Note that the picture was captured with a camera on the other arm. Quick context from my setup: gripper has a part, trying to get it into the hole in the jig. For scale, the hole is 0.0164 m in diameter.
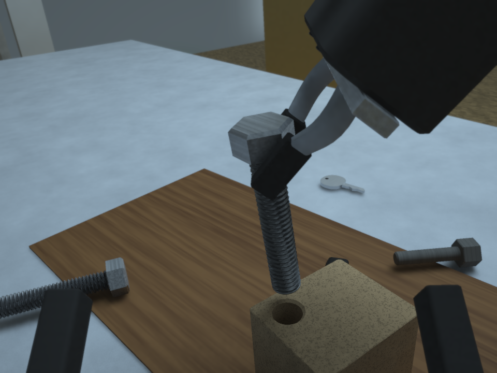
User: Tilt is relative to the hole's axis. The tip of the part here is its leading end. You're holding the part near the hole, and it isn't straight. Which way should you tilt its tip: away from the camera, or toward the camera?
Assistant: toward
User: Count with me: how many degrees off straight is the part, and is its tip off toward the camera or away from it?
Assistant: 2 degrees, away from the camera.
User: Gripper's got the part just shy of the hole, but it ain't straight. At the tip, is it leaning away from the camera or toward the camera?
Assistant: Away
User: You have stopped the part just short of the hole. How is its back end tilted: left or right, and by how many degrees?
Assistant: Left, 5°
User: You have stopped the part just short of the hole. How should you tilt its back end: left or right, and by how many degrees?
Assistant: Right, 5°
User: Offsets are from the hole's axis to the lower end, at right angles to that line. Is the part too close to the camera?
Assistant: No.
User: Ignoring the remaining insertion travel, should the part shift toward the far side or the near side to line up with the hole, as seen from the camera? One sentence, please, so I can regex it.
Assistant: It should shift toward the near side.
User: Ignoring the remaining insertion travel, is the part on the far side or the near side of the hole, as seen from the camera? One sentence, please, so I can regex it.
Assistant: It is on the far side.
